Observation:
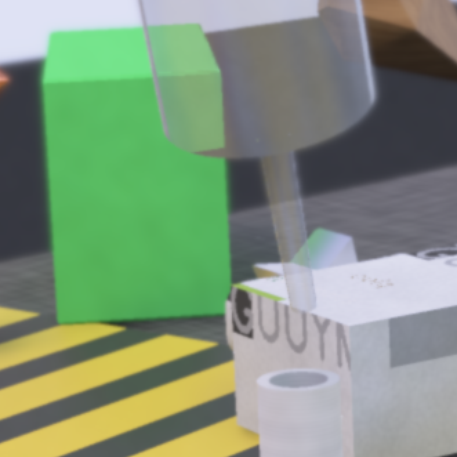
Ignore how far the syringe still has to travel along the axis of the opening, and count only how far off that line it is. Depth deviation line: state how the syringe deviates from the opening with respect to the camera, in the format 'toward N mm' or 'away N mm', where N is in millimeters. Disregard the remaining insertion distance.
away 1.4 mm

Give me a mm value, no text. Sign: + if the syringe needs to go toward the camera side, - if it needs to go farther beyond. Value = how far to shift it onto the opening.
1.4

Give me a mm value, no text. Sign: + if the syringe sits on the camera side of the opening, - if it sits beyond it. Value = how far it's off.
-1.4

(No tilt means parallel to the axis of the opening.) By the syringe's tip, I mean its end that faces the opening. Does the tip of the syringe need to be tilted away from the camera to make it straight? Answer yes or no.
no

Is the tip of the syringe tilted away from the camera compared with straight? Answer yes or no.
yes

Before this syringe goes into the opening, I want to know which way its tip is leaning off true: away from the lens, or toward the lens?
Away from the lens

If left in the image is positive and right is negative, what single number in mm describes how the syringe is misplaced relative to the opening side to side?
-0.9 mm

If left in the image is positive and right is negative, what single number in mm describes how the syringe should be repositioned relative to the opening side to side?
+0.9 mm

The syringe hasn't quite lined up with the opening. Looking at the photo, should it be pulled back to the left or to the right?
It should be pulled back to the left.

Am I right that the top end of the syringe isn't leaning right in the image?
Yes

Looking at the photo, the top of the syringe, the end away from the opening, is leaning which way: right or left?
left
